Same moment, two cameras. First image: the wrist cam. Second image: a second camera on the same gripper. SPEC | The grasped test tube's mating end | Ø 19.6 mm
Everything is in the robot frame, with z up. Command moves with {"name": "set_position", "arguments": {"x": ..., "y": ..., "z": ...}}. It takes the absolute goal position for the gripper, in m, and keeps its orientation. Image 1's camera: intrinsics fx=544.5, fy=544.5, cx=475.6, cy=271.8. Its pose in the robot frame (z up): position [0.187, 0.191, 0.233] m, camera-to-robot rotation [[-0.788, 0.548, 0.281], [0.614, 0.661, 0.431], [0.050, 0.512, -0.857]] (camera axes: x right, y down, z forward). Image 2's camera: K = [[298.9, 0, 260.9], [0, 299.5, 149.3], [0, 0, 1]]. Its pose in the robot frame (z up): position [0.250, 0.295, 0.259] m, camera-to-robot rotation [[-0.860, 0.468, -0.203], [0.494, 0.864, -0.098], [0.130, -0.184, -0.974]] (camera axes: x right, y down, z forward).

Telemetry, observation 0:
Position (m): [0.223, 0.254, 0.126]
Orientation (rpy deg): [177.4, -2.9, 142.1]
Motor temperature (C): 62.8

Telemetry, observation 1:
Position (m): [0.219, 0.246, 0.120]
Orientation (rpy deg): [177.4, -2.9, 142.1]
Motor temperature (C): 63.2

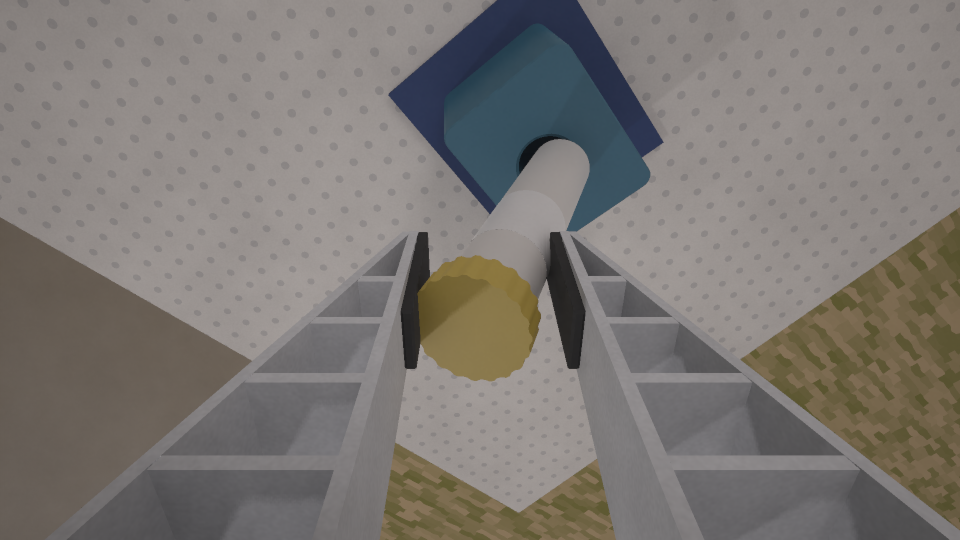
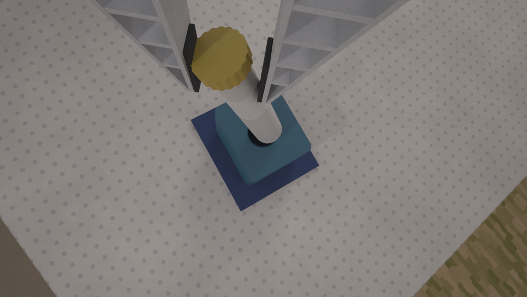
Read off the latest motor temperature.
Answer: 63.2 C
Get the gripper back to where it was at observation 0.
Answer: {"name": "set_position", "arguments": {"x": 0.223, "y": 0.254, "z": 0.126}}
